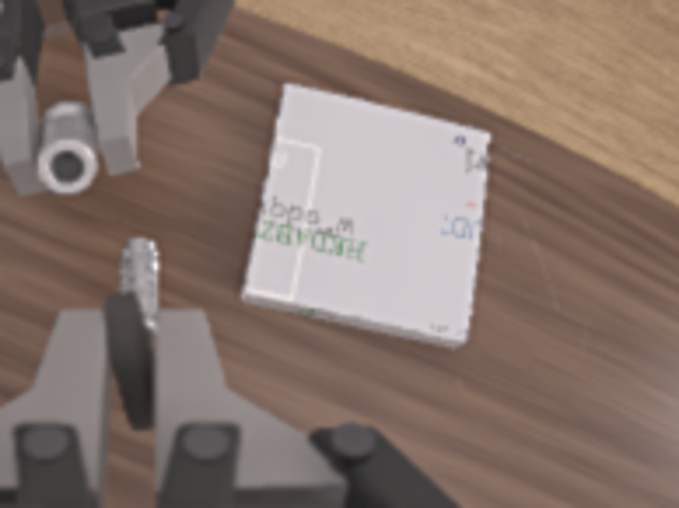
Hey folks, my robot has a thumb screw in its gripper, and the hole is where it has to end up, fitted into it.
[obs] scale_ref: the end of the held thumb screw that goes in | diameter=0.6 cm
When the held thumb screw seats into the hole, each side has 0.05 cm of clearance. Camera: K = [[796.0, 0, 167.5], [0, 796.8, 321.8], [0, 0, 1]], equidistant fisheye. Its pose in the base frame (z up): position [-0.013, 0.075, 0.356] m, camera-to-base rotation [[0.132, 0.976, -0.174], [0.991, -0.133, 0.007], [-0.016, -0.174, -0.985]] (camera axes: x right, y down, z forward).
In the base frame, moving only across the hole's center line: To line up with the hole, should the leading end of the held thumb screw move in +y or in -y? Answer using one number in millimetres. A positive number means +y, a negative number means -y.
-12

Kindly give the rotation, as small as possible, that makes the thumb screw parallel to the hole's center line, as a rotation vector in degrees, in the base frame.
[-3, 0, 2]

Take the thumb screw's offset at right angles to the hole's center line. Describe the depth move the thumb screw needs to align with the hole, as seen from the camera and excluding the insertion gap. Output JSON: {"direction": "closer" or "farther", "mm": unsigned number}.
{"direction": "closer", "mm": 4}

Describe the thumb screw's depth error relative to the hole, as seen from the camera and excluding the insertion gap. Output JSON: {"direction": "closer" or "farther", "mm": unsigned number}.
{"direction": "farther", "mm": 4}

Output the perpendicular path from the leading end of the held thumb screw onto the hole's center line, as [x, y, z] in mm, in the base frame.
[-4.3, -12.1, 3.9]

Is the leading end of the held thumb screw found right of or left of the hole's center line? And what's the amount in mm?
Right, 13 mm

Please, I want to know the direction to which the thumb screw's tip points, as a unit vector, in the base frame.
[-0.67, 0.06, -0.74]

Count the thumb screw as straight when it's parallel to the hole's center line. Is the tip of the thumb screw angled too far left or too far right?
Too far right

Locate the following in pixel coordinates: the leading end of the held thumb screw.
(138, 254)

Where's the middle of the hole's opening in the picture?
(66, 168)

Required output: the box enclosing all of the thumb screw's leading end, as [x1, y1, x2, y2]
[121, 238, 156, 269]

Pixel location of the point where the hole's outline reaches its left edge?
(48, 168)

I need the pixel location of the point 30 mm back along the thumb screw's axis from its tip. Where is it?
(134, 358)

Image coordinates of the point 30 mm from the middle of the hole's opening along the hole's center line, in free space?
(59, 234)

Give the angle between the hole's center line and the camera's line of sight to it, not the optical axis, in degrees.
21 degrees

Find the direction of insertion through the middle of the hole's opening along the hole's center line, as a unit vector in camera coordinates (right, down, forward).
[-0.08, -0.53, 0.85]

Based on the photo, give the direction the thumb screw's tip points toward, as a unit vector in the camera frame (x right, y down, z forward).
[-0.01, -0.53, 0.85]

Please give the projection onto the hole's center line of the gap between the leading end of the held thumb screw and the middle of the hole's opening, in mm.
29 mm

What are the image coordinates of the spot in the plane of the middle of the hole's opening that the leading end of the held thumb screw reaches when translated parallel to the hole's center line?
(132, 186)
